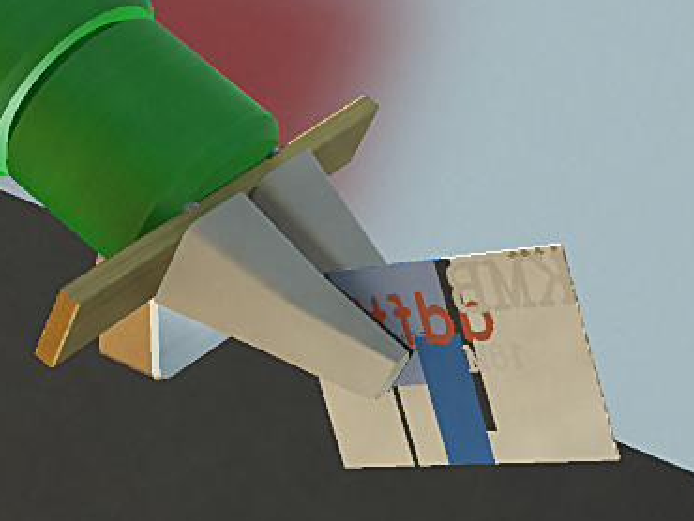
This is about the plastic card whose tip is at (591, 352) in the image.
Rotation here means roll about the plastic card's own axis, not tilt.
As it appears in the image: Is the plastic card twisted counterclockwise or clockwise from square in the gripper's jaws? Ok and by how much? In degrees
7° clockwise
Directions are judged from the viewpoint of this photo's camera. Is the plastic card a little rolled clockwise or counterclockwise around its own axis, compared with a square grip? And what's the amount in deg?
7° clockwise
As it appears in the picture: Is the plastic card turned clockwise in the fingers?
yes
